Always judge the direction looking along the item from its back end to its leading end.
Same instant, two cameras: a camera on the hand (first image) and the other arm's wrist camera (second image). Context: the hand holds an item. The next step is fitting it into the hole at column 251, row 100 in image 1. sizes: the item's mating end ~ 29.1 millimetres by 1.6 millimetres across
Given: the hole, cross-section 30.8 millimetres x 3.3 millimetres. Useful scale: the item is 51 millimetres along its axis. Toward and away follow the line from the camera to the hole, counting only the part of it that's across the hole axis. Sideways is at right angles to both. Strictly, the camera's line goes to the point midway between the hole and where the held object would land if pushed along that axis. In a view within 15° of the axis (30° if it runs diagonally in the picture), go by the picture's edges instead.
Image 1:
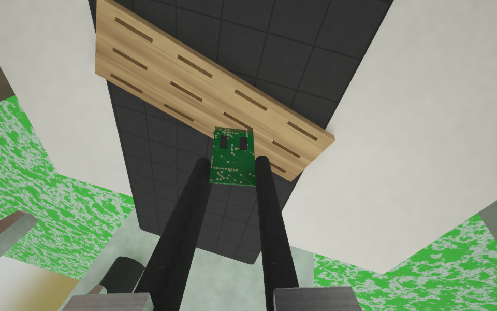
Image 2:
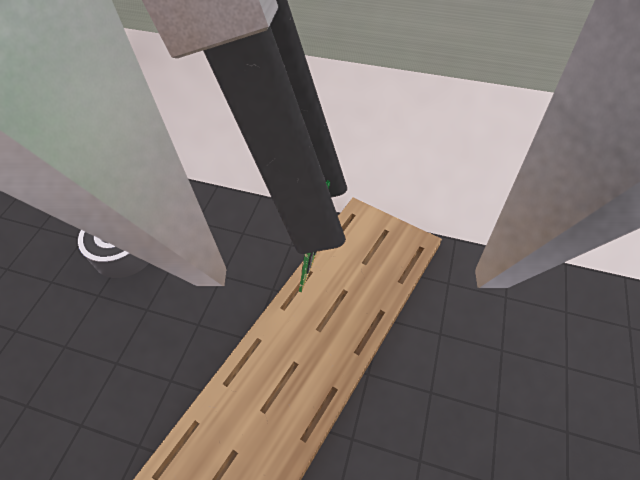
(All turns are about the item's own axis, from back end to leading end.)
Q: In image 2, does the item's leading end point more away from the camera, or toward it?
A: away
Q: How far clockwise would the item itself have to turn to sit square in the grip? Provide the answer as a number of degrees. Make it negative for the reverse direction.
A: -11
